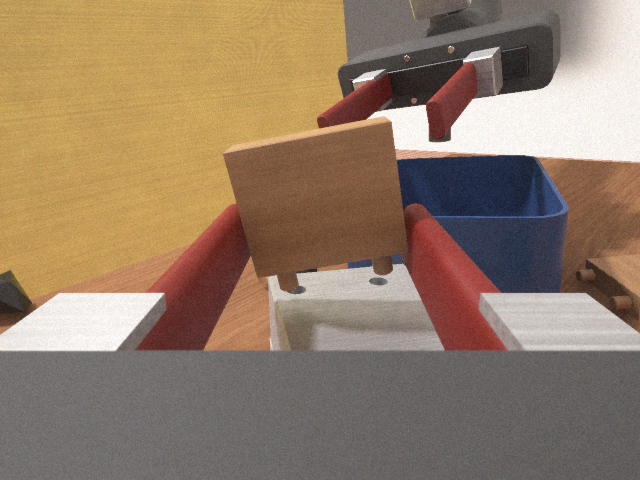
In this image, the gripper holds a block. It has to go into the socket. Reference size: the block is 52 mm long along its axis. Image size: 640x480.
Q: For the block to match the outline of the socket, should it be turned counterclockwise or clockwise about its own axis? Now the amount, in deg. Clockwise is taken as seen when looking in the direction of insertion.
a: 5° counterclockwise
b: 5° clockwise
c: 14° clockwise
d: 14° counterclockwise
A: d
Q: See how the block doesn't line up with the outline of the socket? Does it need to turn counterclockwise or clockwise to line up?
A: counterclockwise
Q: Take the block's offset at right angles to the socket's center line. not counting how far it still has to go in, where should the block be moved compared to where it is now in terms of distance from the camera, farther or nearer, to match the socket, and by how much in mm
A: farther, 16 mm
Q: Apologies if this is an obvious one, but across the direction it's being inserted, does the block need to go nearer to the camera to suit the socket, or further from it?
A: further
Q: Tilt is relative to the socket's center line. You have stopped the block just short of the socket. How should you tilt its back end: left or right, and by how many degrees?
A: Right, 11°
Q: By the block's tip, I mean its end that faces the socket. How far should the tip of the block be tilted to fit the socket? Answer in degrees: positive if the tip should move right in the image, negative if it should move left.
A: -11°
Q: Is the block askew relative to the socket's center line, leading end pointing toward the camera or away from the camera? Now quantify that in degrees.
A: 2° away
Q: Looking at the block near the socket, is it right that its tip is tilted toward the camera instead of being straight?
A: No
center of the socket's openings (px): (338, 285)
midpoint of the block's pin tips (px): (336, 279)
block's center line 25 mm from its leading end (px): (323, 214)
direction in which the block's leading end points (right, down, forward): [0.18, 0.92, 0.36]
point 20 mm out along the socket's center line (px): (338, 238)
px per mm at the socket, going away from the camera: 1.1
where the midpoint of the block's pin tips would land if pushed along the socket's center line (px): (336, 304)
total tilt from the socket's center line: 11°
